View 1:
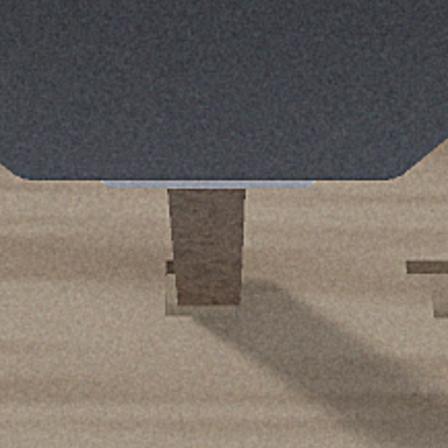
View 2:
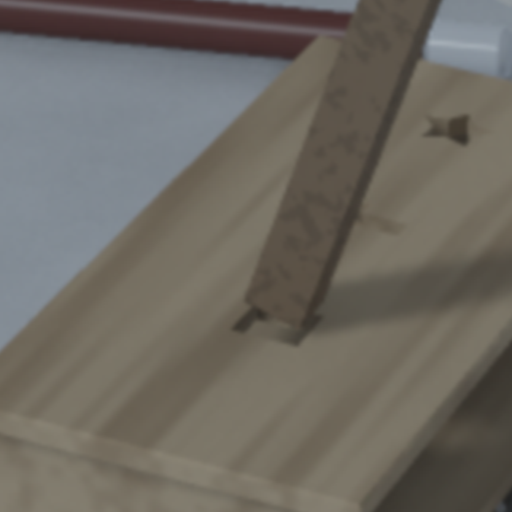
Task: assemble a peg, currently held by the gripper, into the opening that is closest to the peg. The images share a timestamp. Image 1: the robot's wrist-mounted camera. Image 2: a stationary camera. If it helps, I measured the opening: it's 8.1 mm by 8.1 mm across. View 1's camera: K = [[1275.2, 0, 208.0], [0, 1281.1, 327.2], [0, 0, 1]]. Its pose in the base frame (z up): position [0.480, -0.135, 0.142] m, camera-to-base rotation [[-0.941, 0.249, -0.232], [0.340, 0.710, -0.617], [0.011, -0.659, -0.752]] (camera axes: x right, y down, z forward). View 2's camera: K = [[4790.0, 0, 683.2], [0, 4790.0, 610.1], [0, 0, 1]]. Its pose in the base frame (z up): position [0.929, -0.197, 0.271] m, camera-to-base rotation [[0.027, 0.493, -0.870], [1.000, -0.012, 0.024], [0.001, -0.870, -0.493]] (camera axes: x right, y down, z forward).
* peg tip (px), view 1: x=209, y=277
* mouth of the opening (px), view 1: x=200, y=287
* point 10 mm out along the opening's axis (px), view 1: x=201, y=232
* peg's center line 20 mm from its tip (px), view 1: x=207, y=203
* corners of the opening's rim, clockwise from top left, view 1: x=166, y=259, x=235, y=260, x=236, y=316, x=165, y=316
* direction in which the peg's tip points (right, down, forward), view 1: [0.01, 0.33, 0.94]
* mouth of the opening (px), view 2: x=277, y=323
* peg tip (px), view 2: x=282, y=303
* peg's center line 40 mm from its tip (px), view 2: x=395, y=13
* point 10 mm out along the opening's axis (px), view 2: x=283, y=243
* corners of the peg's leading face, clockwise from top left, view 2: x=267, y=275, x=322, y=304, x=298, y=332, x=242, y=302
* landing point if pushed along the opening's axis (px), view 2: x=281, y=319
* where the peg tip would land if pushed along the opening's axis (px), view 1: x=208, y=288
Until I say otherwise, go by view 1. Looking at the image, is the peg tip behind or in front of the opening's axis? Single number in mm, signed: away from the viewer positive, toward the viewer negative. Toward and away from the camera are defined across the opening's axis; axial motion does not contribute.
-0.1
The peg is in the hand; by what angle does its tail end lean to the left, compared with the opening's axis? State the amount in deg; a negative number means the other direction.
0.9
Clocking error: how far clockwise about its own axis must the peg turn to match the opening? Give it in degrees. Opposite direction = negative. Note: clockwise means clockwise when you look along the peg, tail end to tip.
0.0
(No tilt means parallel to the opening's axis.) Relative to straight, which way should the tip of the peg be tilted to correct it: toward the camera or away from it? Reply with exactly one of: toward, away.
toward
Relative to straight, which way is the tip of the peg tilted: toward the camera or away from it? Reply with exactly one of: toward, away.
away
